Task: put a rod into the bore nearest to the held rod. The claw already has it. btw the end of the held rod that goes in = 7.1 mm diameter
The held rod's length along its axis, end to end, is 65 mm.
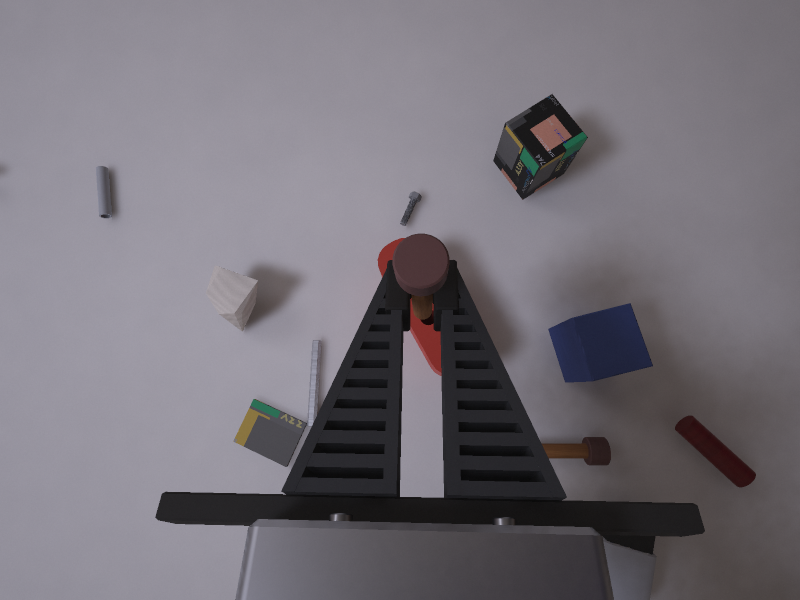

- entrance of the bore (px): (428, 317)
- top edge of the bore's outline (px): (428, 308)
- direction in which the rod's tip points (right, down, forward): [0.06, 0.20, 0.98]
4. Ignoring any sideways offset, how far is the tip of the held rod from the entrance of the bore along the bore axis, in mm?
Can't tell exactly when looking along the axis: probably 25 to 48 mm. A side view would settle it.
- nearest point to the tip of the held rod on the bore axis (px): (429, 298)
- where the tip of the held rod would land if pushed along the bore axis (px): (422, 326)
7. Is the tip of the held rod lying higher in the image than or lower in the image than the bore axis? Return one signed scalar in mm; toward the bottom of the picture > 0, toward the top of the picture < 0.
4
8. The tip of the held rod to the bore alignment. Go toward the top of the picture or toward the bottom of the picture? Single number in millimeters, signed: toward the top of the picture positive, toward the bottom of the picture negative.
4
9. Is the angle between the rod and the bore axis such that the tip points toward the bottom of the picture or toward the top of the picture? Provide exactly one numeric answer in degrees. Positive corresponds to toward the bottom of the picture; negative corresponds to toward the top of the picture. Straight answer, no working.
0
